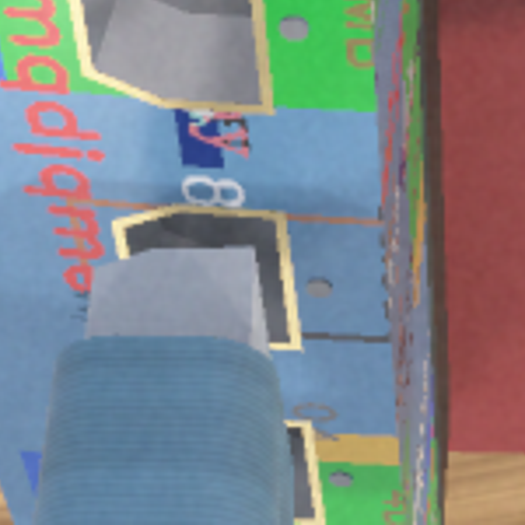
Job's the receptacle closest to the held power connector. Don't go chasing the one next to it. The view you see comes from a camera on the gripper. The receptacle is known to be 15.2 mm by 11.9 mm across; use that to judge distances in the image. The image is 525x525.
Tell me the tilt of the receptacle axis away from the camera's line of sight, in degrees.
50

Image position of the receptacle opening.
(207, 278)

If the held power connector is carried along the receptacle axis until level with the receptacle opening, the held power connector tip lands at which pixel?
(201, 236)

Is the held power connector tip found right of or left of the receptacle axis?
Left

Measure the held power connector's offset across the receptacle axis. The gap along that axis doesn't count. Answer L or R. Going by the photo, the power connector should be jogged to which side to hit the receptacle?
R

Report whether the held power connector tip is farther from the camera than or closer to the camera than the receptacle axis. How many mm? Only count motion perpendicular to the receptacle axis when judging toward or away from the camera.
4.8 mm closer

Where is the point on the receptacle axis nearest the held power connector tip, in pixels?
(191, 353)

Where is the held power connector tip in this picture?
(184, 312)

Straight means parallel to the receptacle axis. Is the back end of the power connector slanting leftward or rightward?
It slants rightward.

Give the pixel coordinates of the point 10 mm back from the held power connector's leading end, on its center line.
(176, 420)

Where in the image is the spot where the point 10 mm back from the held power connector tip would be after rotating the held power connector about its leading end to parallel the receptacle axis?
(161, 419)

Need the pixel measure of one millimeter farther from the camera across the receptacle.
7.9

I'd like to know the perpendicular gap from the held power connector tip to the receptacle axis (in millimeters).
4.9
